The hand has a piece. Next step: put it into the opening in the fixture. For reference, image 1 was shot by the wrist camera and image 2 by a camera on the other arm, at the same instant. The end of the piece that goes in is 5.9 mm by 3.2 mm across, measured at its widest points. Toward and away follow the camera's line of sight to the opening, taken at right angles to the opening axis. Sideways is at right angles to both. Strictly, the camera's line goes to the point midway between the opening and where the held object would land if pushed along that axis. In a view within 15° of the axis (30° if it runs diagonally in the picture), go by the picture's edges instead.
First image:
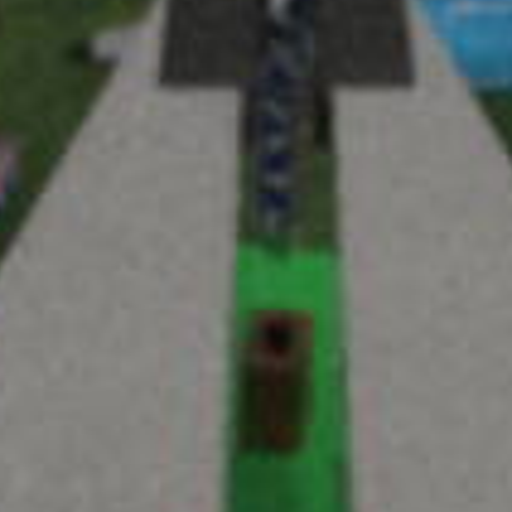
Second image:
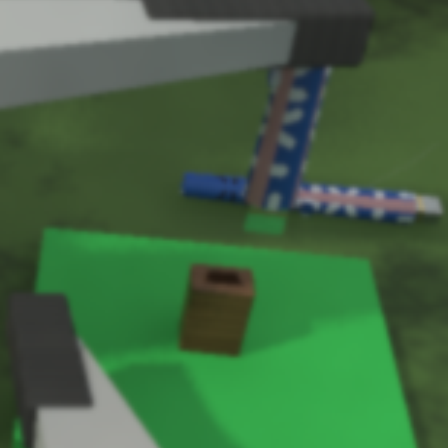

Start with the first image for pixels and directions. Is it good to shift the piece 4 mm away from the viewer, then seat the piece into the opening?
Not yet. That move goes the wrong way. Shift the piece 4 mm toward the viewer. Then guide it straight in.
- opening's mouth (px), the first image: (277, 336)
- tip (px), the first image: (279, 244)
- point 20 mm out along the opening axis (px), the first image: (277, 200)
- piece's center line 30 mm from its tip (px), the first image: (285, 23)
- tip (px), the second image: (262, 227)
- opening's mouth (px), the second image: (223, 277)
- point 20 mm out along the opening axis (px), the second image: (247, 172)
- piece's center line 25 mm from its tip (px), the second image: (299, 84)
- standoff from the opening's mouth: 10 mm
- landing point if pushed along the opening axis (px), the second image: (249, 278)
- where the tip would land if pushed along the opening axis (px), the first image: (279, 311)
